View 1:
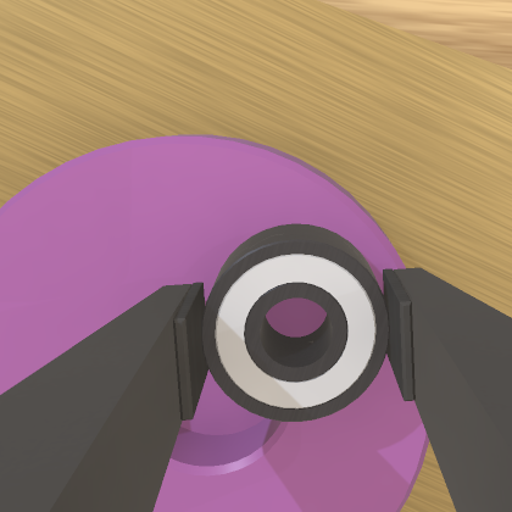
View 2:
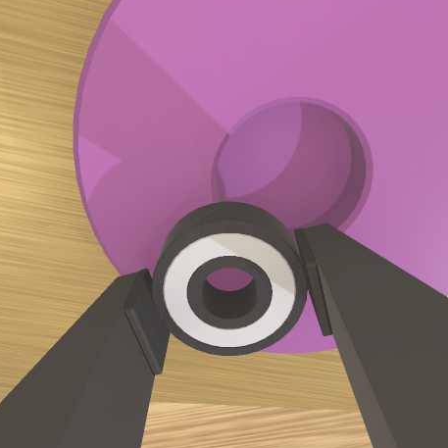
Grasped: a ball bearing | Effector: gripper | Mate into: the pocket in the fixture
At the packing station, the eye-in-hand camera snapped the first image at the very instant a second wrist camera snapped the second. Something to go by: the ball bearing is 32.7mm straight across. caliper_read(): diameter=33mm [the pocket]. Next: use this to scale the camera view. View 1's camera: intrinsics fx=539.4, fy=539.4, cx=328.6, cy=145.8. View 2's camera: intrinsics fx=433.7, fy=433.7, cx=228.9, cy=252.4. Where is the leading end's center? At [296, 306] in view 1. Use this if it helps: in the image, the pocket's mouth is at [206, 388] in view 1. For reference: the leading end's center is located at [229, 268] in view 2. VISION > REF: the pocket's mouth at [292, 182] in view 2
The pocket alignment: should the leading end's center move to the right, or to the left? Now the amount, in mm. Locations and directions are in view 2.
Right, 18.6 mm

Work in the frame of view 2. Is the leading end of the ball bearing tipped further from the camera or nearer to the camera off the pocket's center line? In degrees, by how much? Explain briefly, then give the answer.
If it were straight, the ball bearing would be seen about 29° from end-on
It's seen about 27° from end-on
Its rear end leans 29 - 27 = 2° nearer to the camera, so its leading end points further from the camera
Answer: Further, 2°

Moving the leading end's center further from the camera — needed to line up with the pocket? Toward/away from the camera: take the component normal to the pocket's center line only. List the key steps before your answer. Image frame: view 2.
View 2: leading end at [229, 268], pocket at [292, 182]
View 1: leading end at [296, 306], pocket at [206, 388]
Let g be the gap along the axis, d the offset away from view 2's camera, and s the offset to the right in view 2
s ≈ -18.6 mm
In view 2 it looks 9.9 mm out along the axis: 0.36 g + 0.9 d + 0.25 s = 9.9
In view 1 it looks -19.0 mm out along the axis: 0.48 g - 0.8 d + 0.37 s = -19.0
Solving: g = 1.0 mm, d = 15.8 mm
Answer: No
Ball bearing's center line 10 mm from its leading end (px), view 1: [296, 328]
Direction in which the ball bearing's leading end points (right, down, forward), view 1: [-0.06, -0.09, 0.99]
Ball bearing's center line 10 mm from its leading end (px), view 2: [229, 289]
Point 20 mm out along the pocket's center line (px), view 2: [312, 218]
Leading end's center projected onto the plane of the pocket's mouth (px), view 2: [229, 265]
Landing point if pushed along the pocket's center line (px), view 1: [296, 304]
